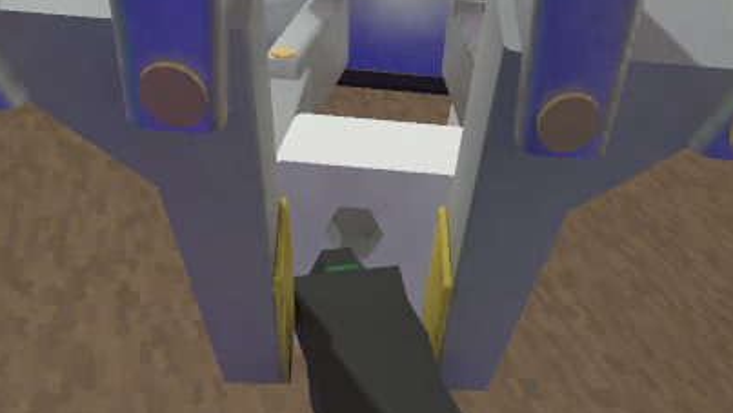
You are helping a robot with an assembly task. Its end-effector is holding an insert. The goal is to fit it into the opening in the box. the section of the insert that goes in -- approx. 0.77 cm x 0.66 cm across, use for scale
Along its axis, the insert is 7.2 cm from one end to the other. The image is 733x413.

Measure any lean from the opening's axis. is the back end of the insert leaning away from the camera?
yes

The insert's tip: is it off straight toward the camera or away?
Toward, by 2°.

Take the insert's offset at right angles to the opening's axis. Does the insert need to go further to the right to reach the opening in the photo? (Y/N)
Y

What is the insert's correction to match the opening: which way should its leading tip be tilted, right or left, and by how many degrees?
Right, 16 degrees

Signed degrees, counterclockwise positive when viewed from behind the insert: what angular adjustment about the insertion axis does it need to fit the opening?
-3
